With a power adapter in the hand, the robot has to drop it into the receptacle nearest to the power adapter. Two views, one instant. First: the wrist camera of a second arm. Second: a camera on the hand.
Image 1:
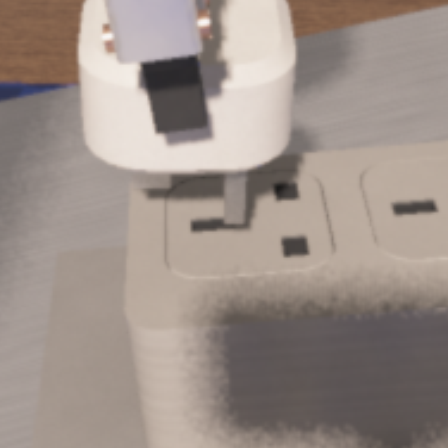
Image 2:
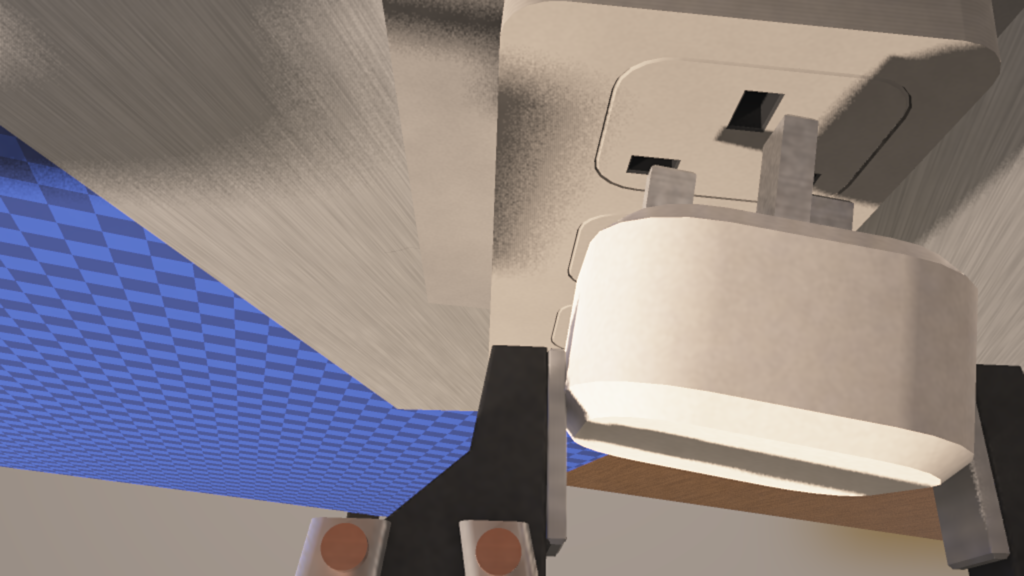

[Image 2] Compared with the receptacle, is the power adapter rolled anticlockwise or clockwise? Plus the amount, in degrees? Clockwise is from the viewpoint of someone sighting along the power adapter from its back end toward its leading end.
clockwise, 0.3 deg
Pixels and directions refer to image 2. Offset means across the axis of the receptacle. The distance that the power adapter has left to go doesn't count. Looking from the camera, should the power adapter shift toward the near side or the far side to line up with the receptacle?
Far side
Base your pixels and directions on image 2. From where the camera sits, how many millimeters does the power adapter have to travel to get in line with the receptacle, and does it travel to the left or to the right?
4.1 mm, to the left
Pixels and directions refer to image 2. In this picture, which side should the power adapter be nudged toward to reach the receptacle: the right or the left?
It should be nudged toward the left.
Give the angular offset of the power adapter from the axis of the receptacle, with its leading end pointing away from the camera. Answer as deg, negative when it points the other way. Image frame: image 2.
-3.4
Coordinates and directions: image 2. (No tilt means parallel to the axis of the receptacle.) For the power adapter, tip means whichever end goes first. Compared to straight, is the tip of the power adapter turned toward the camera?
Yes
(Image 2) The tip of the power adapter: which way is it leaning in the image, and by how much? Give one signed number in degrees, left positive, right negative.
-6.5°
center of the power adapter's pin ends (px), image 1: [186, 184]
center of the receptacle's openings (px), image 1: [246, 221]
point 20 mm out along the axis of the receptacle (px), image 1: [240, 139]
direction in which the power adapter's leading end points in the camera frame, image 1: [-0.02, 0.75, 0.66]
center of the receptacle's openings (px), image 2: [739, 141]
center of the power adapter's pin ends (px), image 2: [770, 157]
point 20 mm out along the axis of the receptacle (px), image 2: [740, 263]
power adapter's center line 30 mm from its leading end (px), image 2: [746, 380]
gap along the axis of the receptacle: 10.1 mm
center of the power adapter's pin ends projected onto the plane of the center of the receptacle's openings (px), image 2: [768, 92]
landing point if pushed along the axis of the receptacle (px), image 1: [190, 224]
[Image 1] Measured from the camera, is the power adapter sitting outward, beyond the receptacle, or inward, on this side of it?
Outward
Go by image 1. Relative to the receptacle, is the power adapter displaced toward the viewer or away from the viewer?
Away from the viewer
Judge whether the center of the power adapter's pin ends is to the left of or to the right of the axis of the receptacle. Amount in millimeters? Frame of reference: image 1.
left, 12.1 mm
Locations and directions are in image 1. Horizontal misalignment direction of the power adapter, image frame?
left
